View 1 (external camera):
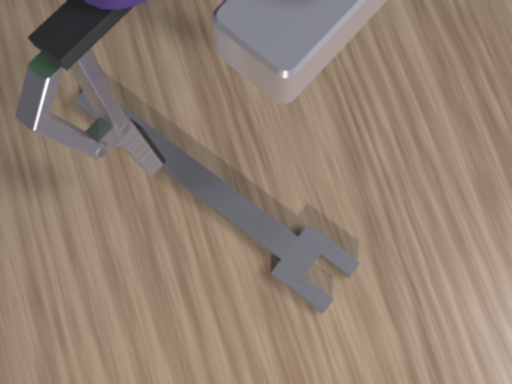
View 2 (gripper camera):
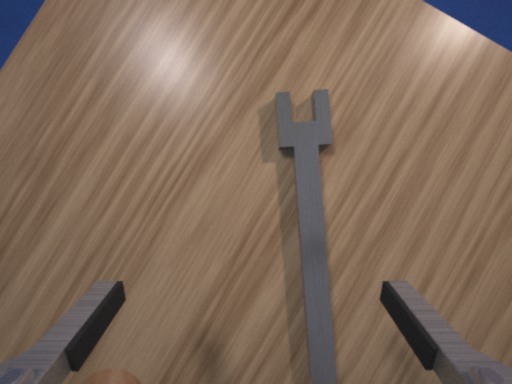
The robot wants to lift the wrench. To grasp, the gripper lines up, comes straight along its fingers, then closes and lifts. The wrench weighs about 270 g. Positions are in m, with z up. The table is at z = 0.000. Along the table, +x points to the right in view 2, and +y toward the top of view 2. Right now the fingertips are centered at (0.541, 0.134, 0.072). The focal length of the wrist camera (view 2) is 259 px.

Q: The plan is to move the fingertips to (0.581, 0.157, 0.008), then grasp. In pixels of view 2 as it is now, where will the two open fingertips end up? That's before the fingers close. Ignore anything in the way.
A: (232, 222) and (392, 223)

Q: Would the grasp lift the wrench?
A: Yes

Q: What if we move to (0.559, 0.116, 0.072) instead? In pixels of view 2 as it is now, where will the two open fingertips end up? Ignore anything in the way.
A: (168, 332) and (424, 332)

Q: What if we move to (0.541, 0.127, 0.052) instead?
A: (144, 290) and (361, 290)

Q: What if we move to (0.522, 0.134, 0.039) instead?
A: (121, 269) and (318, 269)

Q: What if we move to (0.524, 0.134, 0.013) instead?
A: (144, 258) and (311, 258)
